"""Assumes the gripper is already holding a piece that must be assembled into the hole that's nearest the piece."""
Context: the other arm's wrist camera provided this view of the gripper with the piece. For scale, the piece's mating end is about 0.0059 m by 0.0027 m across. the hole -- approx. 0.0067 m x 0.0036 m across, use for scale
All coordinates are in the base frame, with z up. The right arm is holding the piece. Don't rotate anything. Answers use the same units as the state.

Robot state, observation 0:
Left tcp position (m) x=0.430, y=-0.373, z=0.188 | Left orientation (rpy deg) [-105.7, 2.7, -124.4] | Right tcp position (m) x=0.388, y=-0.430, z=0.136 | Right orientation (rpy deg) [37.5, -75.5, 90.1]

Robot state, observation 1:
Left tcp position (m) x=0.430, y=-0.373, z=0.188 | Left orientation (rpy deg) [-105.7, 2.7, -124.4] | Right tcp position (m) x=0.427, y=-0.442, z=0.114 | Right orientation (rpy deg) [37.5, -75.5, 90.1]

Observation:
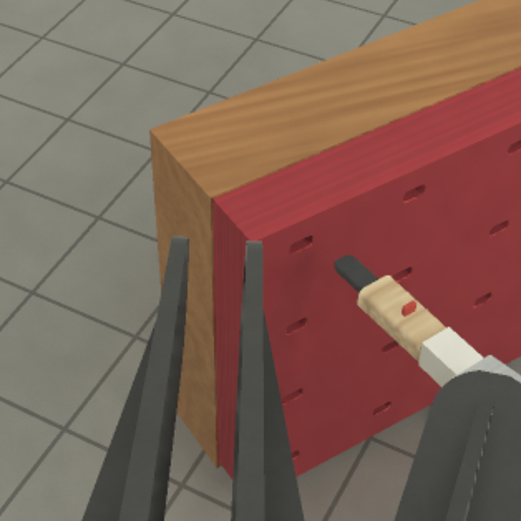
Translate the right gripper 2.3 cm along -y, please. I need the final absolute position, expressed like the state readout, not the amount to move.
x=0.427, y=-0.465, z=0.114
